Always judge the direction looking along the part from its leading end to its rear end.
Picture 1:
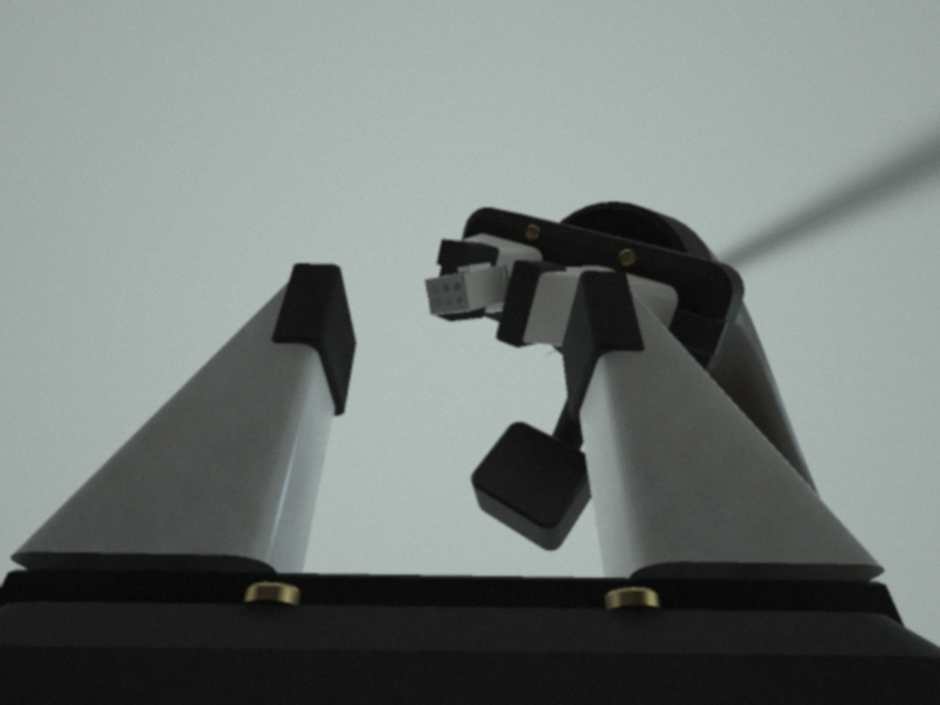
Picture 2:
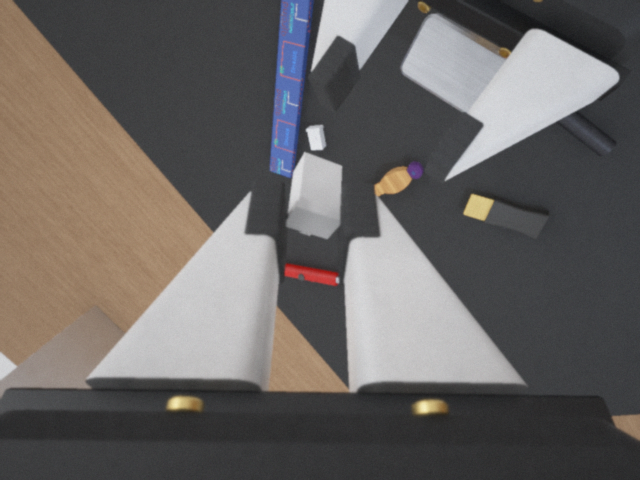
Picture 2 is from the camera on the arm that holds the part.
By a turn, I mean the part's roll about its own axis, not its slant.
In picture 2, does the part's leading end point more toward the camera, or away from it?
Away

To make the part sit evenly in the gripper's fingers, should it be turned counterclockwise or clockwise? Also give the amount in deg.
Clockwise, 23°
